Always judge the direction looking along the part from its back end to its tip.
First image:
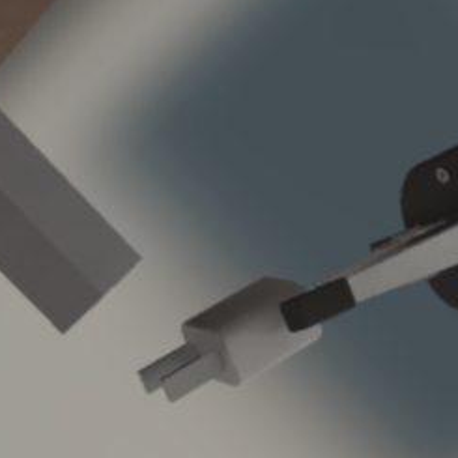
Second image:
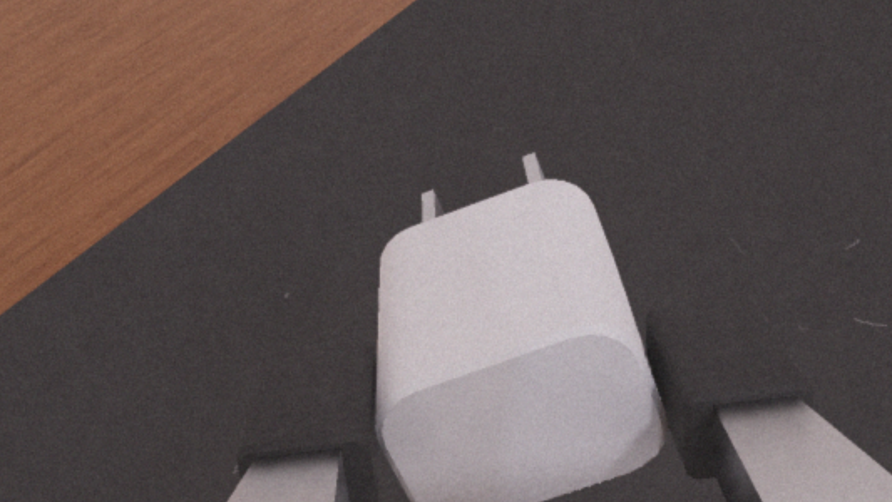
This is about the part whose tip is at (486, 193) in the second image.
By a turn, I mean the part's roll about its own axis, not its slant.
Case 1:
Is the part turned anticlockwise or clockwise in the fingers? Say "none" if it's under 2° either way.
anticlockwise
